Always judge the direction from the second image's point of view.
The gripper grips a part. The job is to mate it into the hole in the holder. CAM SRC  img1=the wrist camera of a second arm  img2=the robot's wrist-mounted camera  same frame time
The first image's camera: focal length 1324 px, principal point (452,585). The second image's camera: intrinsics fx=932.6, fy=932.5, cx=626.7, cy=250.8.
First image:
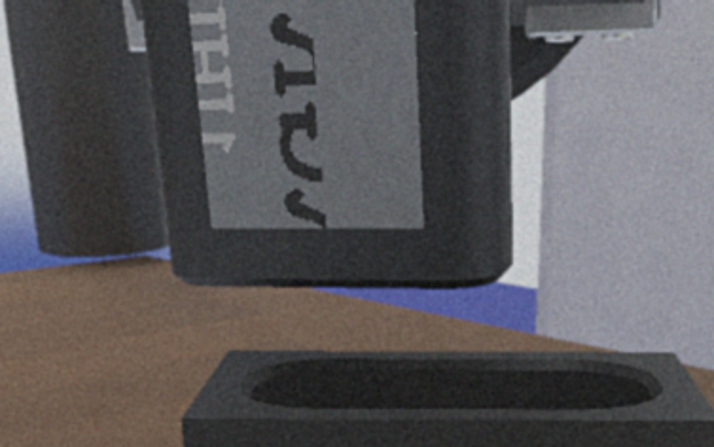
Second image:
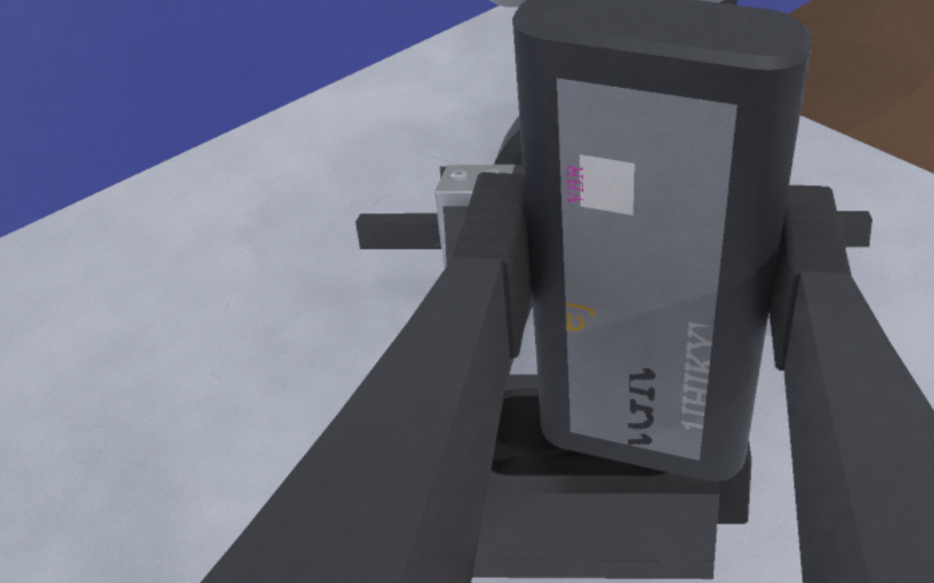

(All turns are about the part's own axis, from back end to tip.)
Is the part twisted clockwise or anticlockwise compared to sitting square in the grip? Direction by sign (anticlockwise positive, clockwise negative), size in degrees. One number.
-12
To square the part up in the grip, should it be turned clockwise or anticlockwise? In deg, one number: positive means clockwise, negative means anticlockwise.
-12
